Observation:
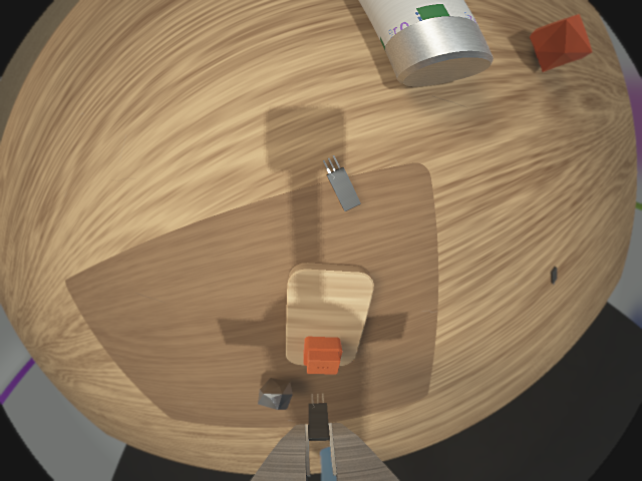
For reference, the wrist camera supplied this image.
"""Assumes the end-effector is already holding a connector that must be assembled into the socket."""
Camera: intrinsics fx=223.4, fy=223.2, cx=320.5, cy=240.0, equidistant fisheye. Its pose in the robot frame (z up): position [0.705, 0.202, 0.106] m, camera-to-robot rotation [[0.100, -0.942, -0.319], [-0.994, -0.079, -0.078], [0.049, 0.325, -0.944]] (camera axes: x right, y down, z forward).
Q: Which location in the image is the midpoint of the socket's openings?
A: (323, 368)
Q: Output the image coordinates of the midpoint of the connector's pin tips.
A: (317, 394)
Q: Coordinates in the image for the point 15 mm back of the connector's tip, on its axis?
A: (318, 418)
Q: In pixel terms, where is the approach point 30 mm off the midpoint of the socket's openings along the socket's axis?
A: (327, 414)
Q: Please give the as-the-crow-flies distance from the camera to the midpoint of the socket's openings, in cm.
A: 12.9 cm
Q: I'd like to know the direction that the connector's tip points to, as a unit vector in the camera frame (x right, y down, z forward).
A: [-0.03, -0.27, 0.96]
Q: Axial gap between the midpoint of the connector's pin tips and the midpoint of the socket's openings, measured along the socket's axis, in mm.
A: 17.7 mm
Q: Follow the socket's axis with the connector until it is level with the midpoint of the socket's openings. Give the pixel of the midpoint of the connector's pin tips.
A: (316, 367)
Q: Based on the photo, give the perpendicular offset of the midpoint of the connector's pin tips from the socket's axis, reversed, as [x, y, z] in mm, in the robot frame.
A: [0.0, -3.9, 0.0]
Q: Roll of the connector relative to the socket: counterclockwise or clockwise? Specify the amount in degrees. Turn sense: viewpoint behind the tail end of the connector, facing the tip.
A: Can't tell exactly from this view: somewhere between 10.0° clockwise and 27.0° counterclockwise. A closer look or another angle would help.
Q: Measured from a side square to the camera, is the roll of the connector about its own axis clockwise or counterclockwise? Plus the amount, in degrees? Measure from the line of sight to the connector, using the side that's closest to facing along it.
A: Hard to tell from this view: probably between 25.0° clockwise and 12.0° counterclockwise. I'd look again from closer, or from another side.
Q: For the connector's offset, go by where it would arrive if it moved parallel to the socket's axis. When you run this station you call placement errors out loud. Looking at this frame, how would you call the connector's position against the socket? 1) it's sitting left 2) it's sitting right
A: 1
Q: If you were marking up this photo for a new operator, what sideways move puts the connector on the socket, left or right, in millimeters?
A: Right, 3.8 mm
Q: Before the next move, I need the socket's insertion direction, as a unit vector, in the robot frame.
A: [0.00, 0.00, -1.00]
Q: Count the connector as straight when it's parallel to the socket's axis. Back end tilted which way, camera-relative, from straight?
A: Toward the camera.
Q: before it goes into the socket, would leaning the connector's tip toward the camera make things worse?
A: no
